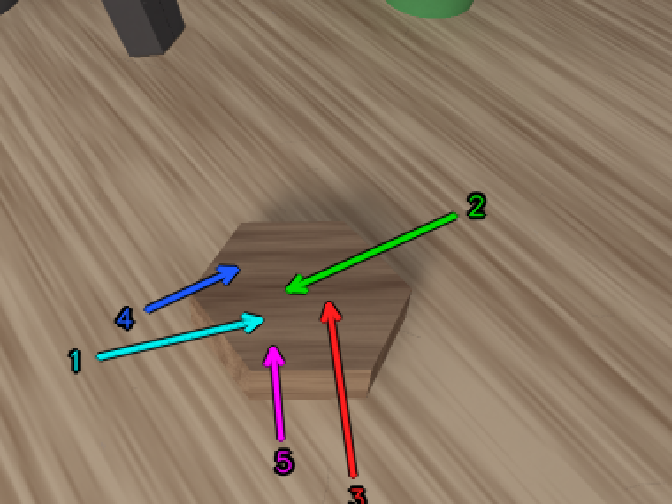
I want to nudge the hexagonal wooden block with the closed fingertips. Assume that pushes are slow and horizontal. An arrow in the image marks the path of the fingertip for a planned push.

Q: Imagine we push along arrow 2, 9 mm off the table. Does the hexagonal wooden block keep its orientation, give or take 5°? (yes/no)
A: no
